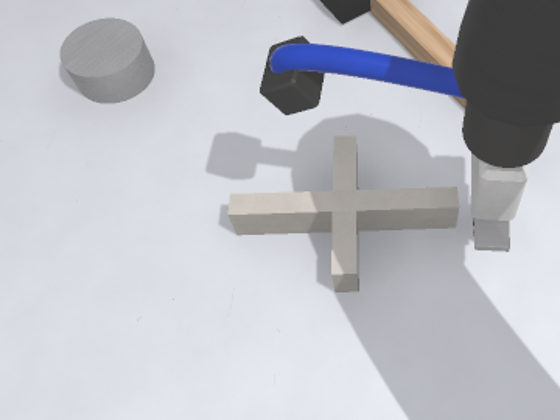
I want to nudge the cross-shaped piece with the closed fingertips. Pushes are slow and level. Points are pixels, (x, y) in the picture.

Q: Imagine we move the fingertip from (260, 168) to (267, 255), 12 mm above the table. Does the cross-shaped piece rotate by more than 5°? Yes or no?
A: Yes
